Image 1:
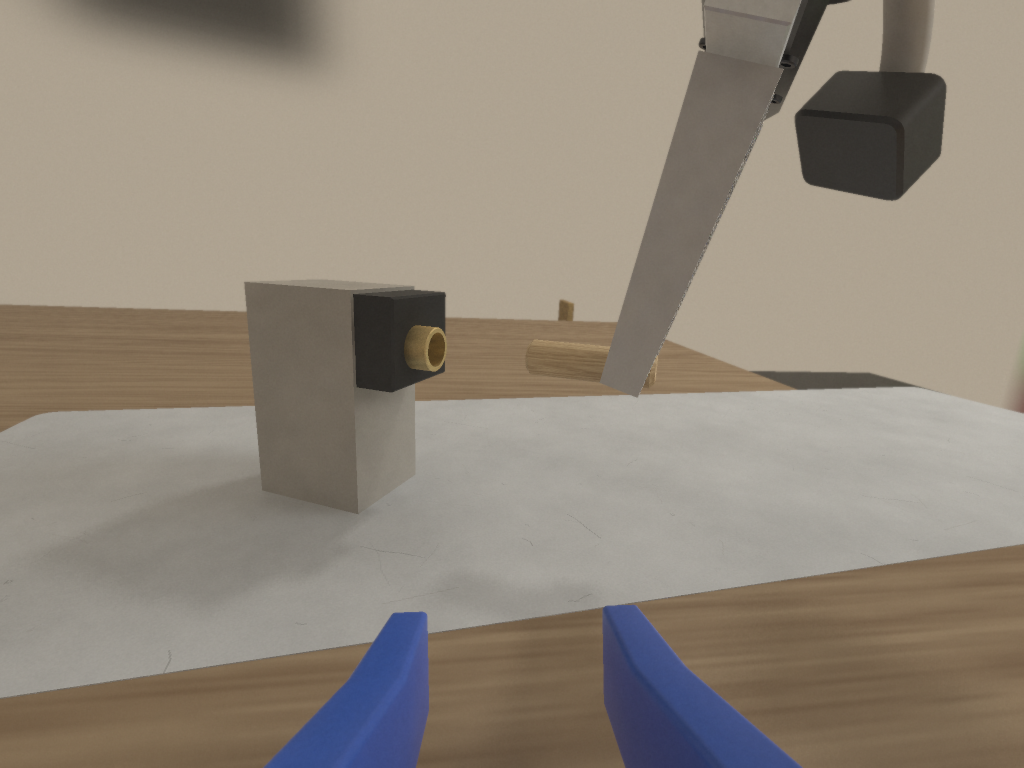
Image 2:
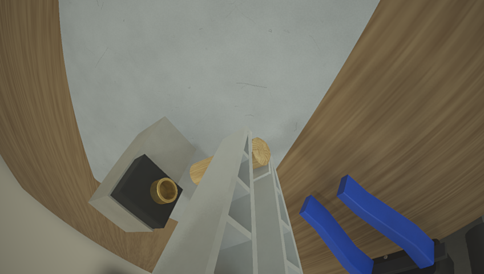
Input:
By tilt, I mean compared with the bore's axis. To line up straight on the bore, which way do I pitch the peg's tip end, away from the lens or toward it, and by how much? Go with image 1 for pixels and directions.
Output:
Away from the lens, 2°
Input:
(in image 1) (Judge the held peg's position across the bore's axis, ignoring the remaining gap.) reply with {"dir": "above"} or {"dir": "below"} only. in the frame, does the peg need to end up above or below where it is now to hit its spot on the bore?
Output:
{"dir": "below"}
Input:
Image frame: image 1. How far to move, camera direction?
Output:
4.8 mm toward the camera.
